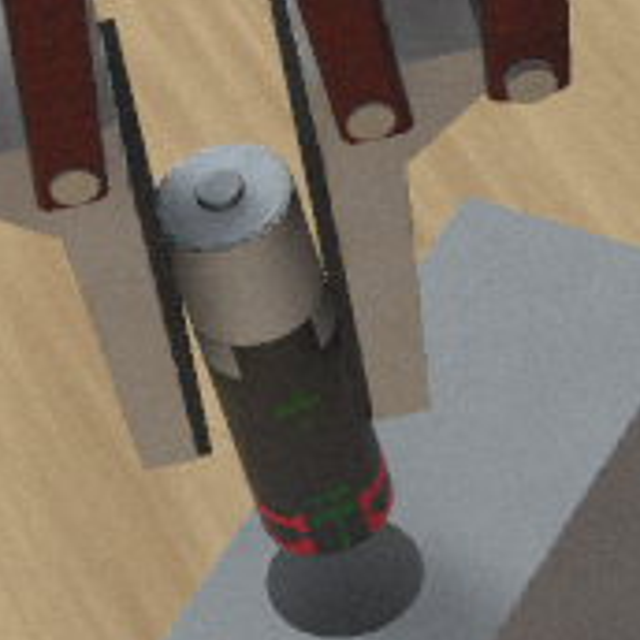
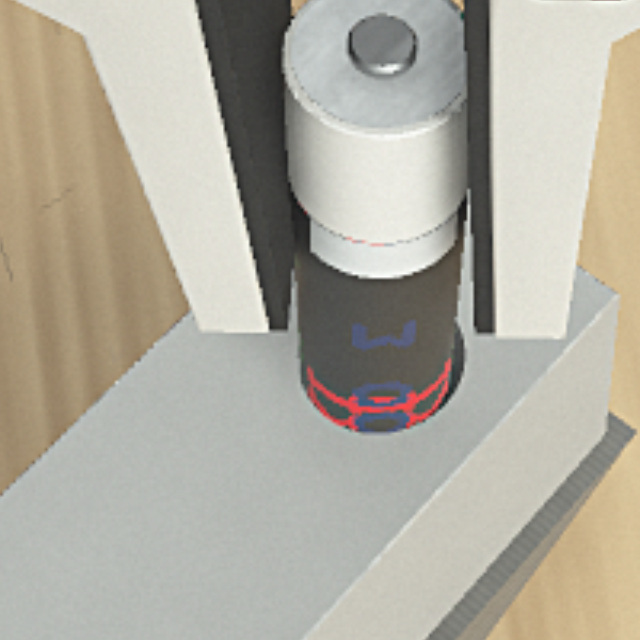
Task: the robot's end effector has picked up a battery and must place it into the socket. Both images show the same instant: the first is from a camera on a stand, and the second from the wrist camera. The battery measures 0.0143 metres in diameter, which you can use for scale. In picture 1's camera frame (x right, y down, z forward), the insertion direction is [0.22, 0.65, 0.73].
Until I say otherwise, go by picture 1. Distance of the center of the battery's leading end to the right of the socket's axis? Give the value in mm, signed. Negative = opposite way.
-0.2
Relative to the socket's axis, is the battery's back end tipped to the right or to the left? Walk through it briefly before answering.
Tip at [327, 504]
50 mm back along its center line: [221, 194]
If it were straight, that would be at [258, 182]
The difference has a component of 38.1 px to the left
At about 10.24 px/mm, that's 38.1 / 10.24 = 3.7 mm
Its back end leans asin(3.7 / 50) = 4° that way, so its tip points to the right
Answer: left
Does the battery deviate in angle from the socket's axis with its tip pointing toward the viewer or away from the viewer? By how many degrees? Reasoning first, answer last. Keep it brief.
If it were straight, the battery would be seen about 40° from end-on
It's seen about 40° from end-on
Its back end leans 40 - 40 = 0°
Answer: 0 deg
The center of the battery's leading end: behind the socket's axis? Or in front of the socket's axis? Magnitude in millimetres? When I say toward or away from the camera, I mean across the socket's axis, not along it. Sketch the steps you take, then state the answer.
Picture 1: tip at [327, 504], socket at [345, 576]
Picture 2: tip at [376, 367], socket at [381, 356]
Let g be the gap along the axis, d the offset away from picture 1's camera, and s the offset to the right in picture 1
s ≈ -0.2 mm
In picture 1 it looks 7.8 mm out along the axis: 0.63 g + 0.77 d = 7.8
In picture 2 it looks -1.0 mm out along the axis: 0.45 g - 0.88 d + 0.16 s = -1.0
Solving: g = 6.8 mm, d = 4.6 mm
Answer: 4.6 mm behind
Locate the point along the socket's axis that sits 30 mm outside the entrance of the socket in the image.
[305, 392]
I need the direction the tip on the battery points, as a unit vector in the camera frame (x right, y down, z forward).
[0.29, 0.63, 0.72]
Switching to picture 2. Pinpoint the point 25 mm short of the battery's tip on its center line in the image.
[378, 232]
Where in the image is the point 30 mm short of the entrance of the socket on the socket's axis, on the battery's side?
[358, 197]
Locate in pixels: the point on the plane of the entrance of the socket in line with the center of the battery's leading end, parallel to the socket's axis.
[380, 397]
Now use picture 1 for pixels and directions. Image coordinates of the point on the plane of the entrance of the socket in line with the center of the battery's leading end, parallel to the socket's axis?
[336, 544]
